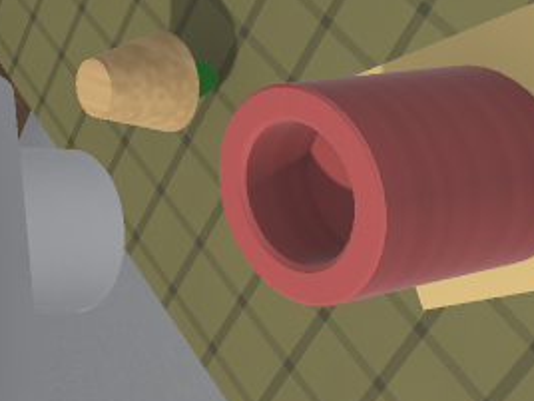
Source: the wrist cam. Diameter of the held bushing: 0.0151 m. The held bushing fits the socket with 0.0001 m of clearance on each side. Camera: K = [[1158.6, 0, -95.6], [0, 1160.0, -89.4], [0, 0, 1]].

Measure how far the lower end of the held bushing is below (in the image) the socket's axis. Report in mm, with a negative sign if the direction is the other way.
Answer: 0.0
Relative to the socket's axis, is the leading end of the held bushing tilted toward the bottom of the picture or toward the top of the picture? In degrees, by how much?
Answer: Down, 7°
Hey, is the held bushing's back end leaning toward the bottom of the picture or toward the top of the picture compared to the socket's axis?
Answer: Up
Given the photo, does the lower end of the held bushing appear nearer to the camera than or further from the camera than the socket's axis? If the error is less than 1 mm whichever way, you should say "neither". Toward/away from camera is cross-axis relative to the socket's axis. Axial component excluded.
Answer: neither
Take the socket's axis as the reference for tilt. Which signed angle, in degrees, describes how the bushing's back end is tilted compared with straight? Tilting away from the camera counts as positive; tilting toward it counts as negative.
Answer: -5°
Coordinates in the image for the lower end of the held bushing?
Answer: x=72, y=229
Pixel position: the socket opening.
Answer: x=293, y=193
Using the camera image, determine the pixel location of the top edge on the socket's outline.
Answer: x=275, y=122
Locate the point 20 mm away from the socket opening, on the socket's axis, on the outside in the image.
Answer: x=146, y=217
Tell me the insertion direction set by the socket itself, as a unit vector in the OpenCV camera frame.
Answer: [0.89, -0.01, 0.46]
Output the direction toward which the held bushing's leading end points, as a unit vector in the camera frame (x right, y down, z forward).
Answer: [0.86, 0.14, 0.49]
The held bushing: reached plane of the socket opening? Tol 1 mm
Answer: No
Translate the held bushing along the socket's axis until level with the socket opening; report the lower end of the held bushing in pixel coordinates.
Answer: x=293, y=193
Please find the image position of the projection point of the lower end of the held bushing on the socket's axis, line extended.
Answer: x=72, y=229
